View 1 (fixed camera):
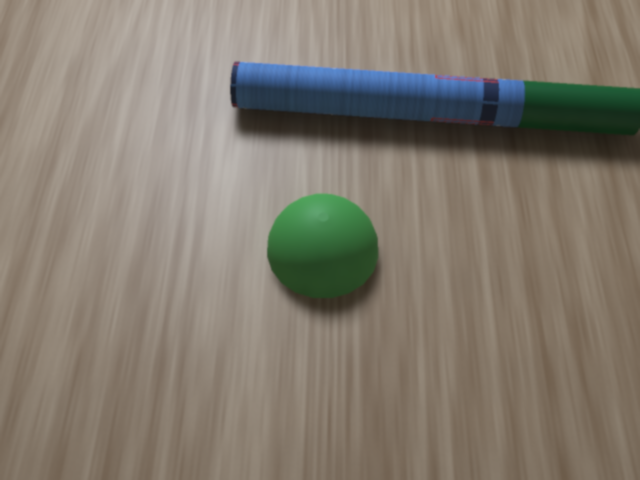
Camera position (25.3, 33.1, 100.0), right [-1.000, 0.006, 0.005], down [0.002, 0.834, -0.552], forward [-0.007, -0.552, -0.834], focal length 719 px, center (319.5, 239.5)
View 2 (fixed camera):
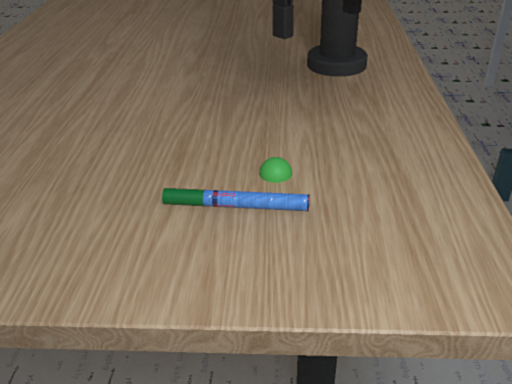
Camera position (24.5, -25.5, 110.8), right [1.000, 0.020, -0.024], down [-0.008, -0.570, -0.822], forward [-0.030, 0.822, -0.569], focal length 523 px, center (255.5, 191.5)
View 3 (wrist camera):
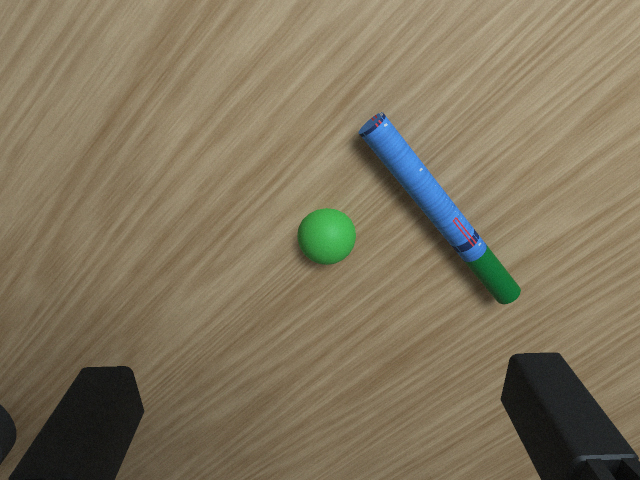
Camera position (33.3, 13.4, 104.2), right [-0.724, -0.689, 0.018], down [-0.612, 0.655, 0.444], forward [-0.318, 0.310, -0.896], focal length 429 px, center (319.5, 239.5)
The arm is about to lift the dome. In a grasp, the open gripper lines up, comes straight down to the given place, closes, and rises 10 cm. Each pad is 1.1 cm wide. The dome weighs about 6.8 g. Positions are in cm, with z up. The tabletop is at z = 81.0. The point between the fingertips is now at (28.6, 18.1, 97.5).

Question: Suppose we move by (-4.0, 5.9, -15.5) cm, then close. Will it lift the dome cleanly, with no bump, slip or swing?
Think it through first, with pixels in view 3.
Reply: Open fingertips: (233, 282) and (359, 278)
Their height above the table: 1.0 cm
Way in: clear.
Between the pads: nothing. They close 0.5 cm to the side of it.
Answer: No.

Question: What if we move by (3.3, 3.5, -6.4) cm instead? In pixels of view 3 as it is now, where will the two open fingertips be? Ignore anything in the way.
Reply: (68, 257) and (289, 250)

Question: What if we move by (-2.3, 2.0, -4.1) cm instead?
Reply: (212, 364) and (445, 357)

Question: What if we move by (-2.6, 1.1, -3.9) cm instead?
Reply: (235, 356) and (473, 348)

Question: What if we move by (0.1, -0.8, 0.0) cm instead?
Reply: (158, 365) and (534, 353)

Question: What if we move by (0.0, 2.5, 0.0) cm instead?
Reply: (77, 450) and (412, 439)
